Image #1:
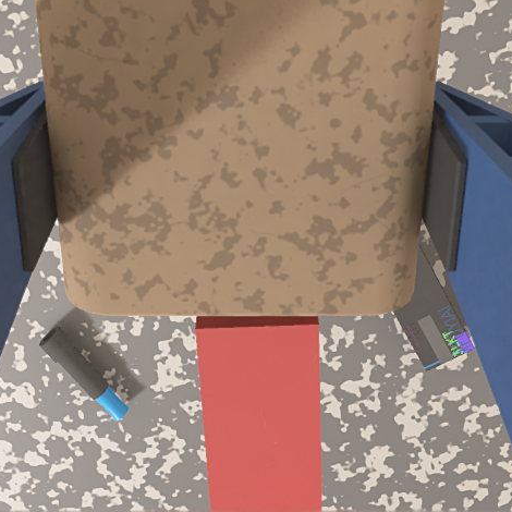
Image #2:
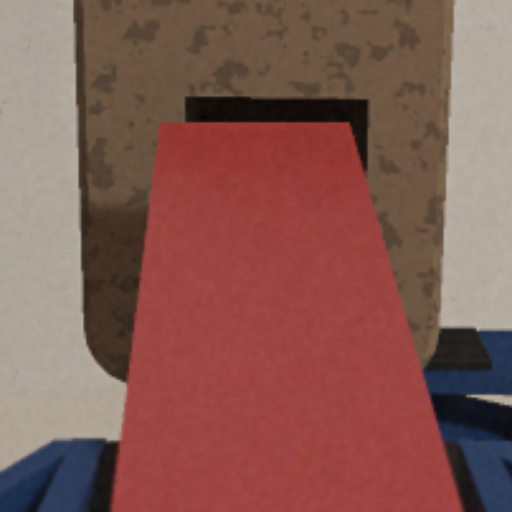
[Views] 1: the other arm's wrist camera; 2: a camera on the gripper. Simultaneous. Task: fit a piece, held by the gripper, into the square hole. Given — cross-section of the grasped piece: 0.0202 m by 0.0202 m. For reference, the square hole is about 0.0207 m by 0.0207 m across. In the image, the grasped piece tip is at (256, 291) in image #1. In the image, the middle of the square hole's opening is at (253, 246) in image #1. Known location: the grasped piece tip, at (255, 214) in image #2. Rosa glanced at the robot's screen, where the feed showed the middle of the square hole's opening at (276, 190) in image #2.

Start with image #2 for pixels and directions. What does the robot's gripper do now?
Tilt the piece's back end 3° toward the top of the picture, pivoting on its tip. Shift the piece 2 mm to the right and 1 mm toward the top of the picture. Then guide it straight in.
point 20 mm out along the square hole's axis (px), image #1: (252, 343)
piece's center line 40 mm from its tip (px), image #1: (265, 467)
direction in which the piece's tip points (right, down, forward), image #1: [-0.05, -0.93, -0.37]
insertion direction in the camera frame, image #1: [0.00, -0.92, -0.39]
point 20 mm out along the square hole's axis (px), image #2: (276, 229)
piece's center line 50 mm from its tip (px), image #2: (266, 373)
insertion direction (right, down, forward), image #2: [-0.02, -0.38, 0.92]
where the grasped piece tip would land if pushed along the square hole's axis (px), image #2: (255, 194)
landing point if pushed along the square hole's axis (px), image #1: (256, 239)

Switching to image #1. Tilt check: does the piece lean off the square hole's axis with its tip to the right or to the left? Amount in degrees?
left, 3°

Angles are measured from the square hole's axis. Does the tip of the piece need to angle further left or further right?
Further right
